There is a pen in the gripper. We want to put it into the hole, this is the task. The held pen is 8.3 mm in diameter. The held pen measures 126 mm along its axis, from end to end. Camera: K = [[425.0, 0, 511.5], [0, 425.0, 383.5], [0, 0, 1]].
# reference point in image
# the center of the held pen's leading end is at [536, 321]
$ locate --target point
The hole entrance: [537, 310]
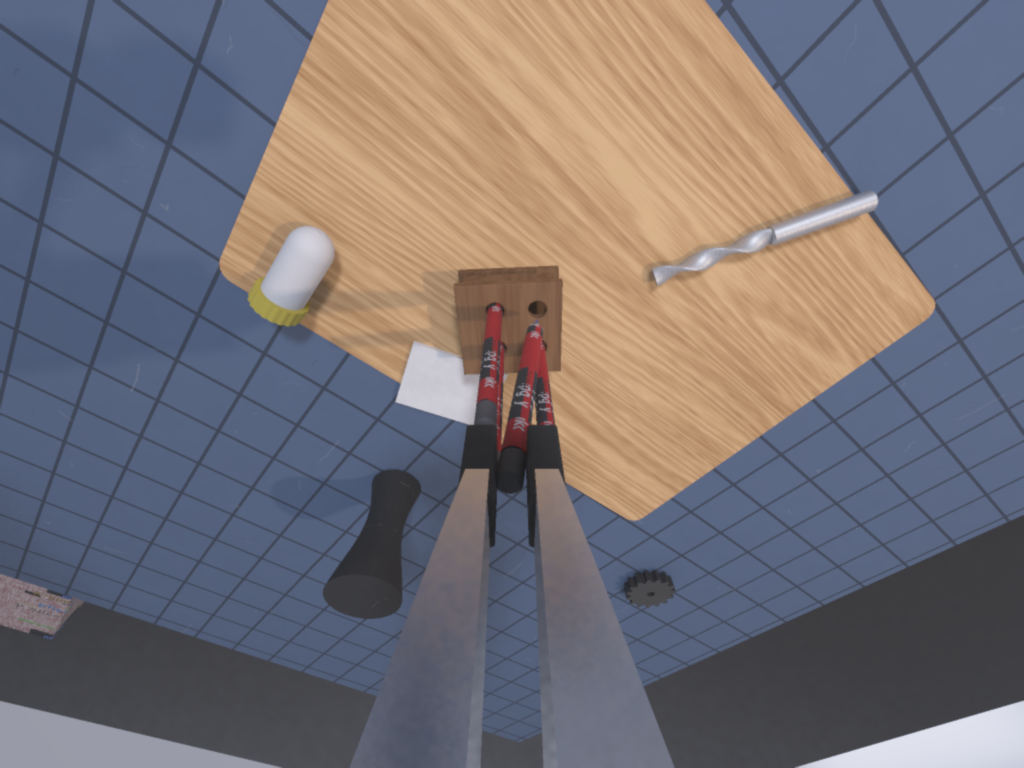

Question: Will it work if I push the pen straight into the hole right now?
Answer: No. Tilt the pen's rear end 6° right and 4° to the far side, pivoting on its leading end. Move the pen 1 mm right and 1 mm to the near side. Then guide it straight in.

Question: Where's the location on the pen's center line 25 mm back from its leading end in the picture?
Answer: [533, 339]

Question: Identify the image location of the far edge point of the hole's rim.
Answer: [538, 318]

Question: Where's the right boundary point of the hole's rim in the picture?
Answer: [546, 309]

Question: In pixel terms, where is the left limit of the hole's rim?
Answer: [527, 311]

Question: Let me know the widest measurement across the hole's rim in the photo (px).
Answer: 19

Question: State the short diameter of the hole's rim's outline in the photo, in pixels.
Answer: 17

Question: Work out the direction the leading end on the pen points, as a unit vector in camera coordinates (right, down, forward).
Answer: [0.11, -0.49, 0.86]

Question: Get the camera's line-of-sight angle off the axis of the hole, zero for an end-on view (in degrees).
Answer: 23

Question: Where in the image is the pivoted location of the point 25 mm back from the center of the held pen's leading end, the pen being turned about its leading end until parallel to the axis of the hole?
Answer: [539, 342]

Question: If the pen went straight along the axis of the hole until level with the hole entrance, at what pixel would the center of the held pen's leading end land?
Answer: [535, 312]
